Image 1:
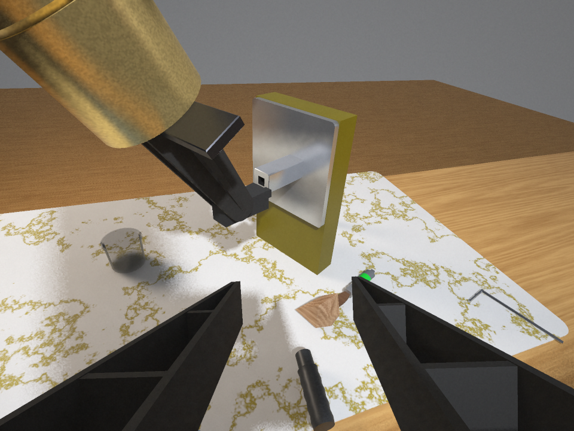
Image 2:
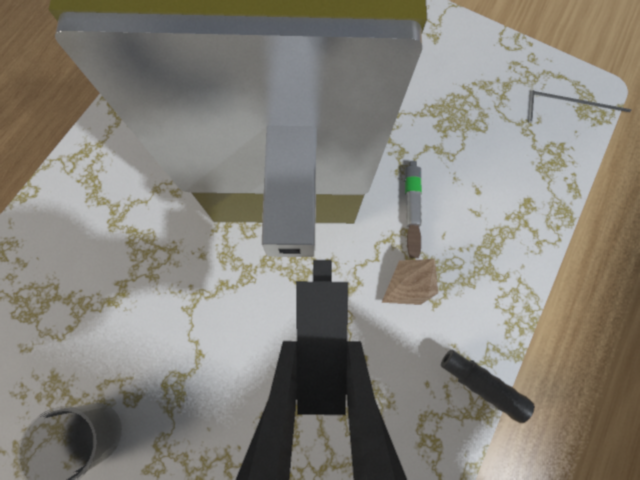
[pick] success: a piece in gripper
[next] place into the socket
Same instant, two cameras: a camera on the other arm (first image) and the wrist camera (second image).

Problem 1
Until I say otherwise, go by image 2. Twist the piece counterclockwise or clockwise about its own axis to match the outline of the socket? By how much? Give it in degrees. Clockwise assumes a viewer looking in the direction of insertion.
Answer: Clockwise, 2 degrees
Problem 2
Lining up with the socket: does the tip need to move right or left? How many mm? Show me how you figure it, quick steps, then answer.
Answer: Tip at (322, 261), socket at (289, 251)
Gap along the axis ≈ 2.8 mm
Pushed straight in, it lands at (322, 254)
Its miss has a component of 32.7 px right
Scale that way ≈ 2.59 px/mm
Offset = 32.7 / 2.59 = 12.6 mm
Final answer: Left, 12.6 mm
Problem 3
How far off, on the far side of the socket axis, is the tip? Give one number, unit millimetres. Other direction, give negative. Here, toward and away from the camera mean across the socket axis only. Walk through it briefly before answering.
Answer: Image 2: tip at (322, 261), socket at (289, 251)
Image 1: tip at (268, 191), socket at (261, 181)
Let g be the gap along the axis, d the offset away from image 2's camera, and s the offset to the right in image 2
s ≈ 12.6 mm
In image 2 it looks 3.7 mm out along the axis: 0.97 g + 0.24 d - 0.01 s = 3.7
In image 1 it looks 11.3 mm across the axis (down is positive): 0.79 d + 0.61 s = 11.3
Solving: g = 2.8 mm, d = 4.6 mm
Final answer: 4.6
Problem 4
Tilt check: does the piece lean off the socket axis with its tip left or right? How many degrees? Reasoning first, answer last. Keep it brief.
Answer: Tip at (322, 261)
50 mm back along its center line: (321, 398)
If it were straight, that would be at (321, 398)
The difference has a component of 0.4 px left
At about 2.8 px/mm, that's 0.4 / 2.8 = 0.1 mm
Its back end leans asin(0.1 / 50) = 0° that way
Final answer: 0 degrees
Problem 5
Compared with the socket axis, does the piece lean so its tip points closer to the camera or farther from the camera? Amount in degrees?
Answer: 0 degrees
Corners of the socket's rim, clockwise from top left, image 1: (258, 175), (264, 178), (264, 186), (258, 183)
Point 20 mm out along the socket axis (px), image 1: (244, 188)
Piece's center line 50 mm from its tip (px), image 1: (223, 212)
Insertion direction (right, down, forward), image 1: [0.67, -0.39, 0.63]
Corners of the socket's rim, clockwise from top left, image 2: (277, 248), (300, 248), (300, 253), (279, 253)
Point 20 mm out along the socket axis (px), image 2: (288, 304)
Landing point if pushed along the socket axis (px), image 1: (270, 190)
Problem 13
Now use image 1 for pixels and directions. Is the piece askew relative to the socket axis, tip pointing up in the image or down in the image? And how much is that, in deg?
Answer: 0 degrees
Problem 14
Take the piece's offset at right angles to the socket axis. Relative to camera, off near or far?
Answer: Near
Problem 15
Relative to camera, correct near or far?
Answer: Far
